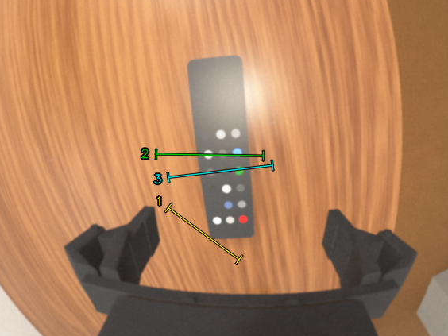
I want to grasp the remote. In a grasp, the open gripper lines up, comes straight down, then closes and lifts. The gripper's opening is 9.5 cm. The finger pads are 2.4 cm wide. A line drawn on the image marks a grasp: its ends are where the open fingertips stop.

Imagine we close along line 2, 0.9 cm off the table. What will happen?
It's held firmly, and lifts cleanly.
